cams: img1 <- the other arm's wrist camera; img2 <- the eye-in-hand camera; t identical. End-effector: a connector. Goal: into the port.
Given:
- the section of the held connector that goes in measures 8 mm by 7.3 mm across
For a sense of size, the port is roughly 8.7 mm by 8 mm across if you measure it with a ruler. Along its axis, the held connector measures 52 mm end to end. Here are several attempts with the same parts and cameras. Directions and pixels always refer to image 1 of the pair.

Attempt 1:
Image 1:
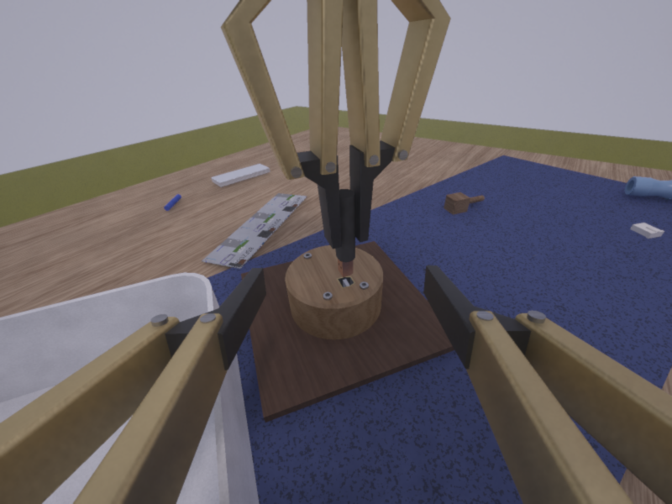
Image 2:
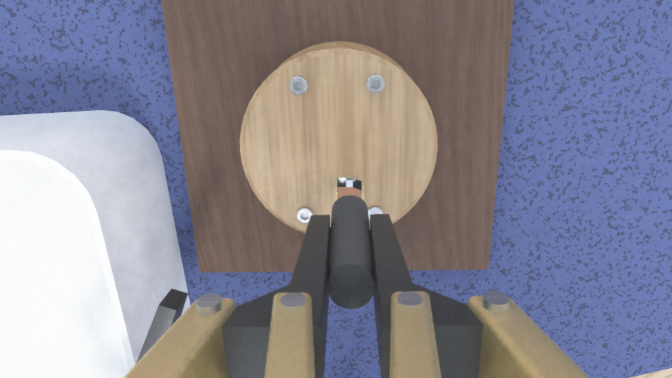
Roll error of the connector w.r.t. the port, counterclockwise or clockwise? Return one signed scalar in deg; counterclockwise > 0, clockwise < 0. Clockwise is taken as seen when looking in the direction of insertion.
0.0
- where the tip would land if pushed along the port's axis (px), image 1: (346, 281)

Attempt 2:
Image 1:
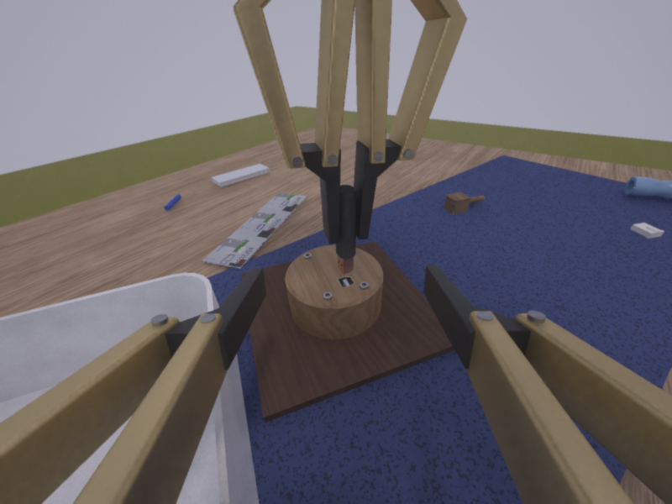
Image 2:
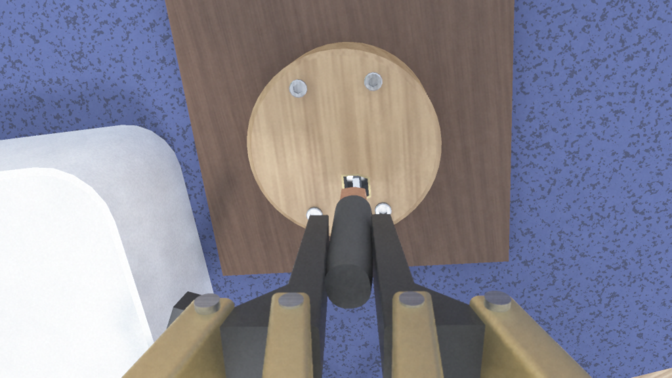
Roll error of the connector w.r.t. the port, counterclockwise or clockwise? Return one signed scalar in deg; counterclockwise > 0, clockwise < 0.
+4.8
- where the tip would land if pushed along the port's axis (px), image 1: (346, 281)

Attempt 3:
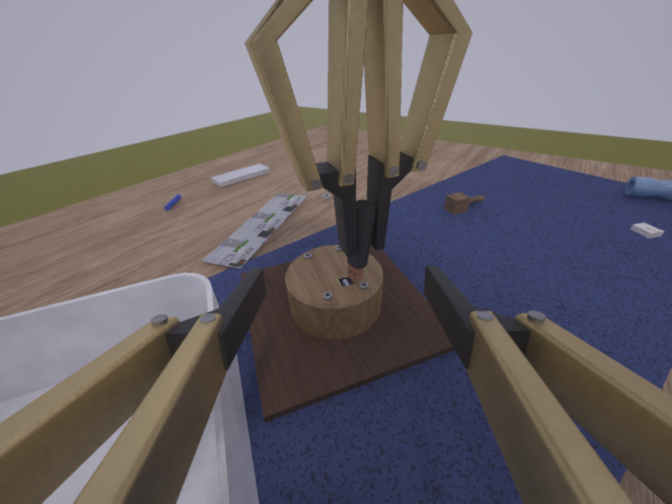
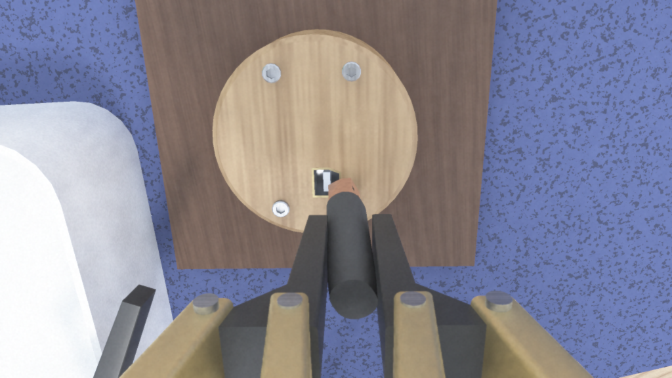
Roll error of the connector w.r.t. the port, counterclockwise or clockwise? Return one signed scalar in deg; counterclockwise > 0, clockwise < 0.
+27.5
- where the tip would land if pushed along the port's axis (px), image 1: (355, 280)

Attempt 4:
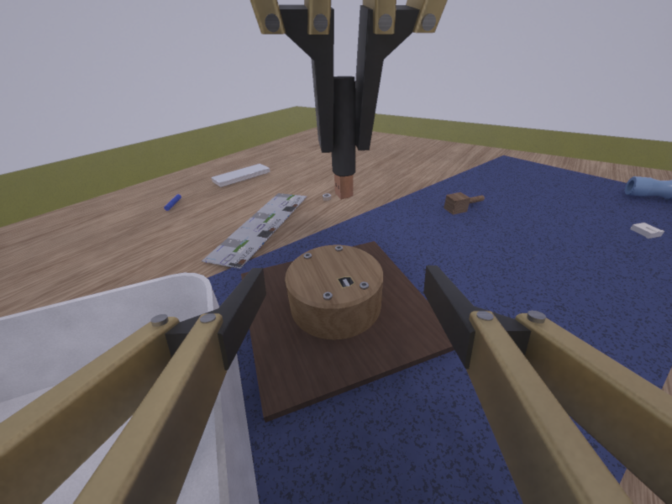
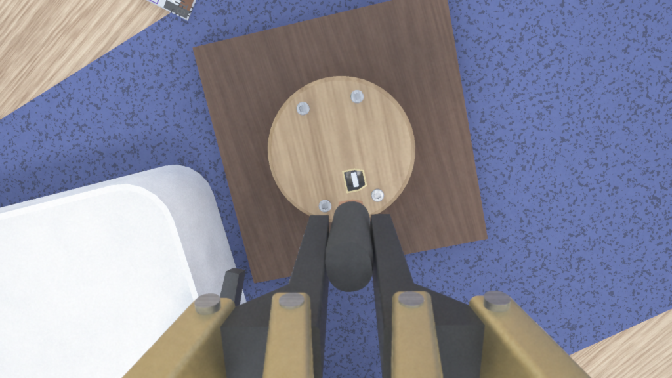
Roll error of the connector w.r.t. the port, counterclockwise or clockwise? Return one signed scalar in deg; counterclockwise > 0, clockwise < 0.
0.0
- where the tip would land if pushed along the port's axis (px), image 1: (346, 281)

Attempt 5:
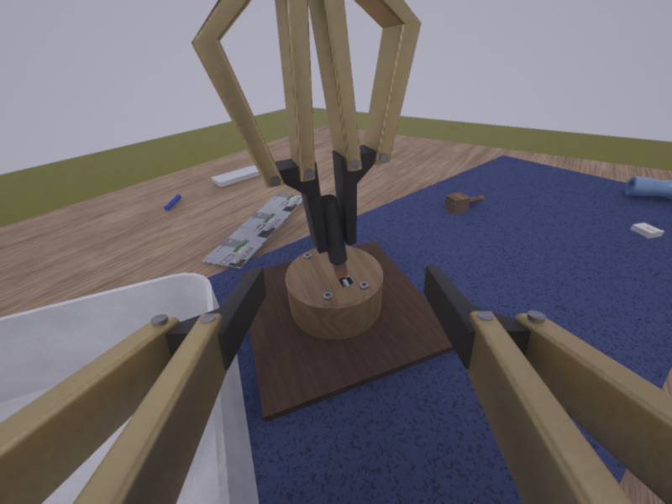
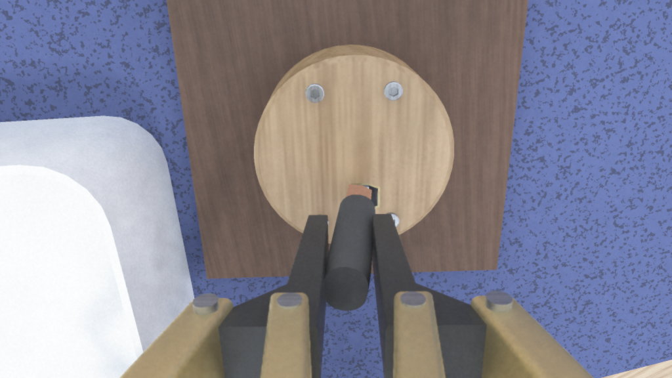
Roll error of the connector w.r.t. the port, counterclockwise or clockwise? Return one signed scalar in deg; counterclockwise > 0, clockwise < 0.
-6.0
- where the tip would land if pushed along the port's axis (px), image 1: (341, 280)

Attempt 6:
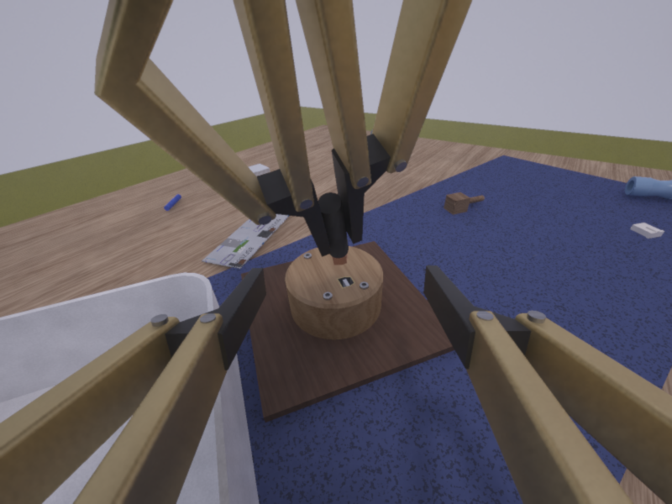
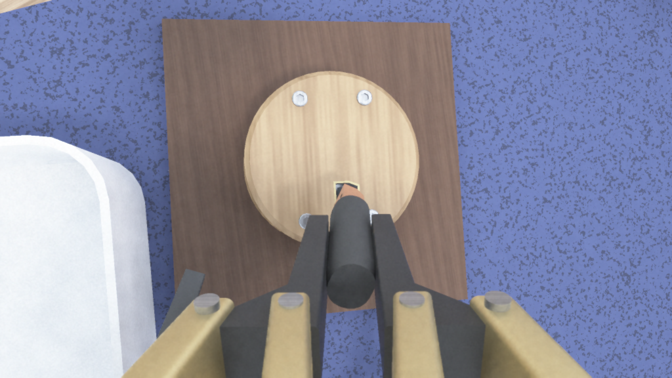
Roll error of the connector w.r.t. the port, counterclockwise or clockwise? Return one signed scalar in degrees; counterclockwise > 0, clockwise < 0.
-25.3
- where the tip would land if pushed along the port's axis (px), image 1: (341, 284)
